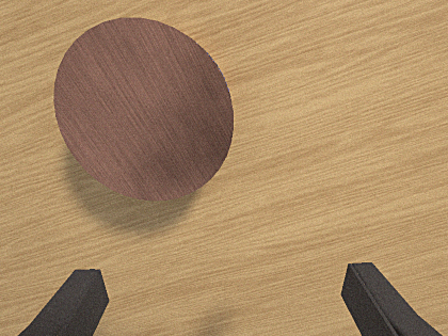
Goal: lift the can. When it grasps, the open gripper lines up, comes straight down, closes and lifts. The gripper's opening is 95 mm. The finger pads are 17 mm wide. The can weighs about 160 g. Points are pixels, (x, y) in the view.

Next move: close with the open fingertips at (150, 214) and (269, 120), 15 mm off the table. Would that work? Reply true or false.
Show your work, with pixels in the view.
Way in: clear.
The fingers overlap it by 20 mm from their tips.
They only catch its edge, so the first finger pushes it aside.
Answer: false
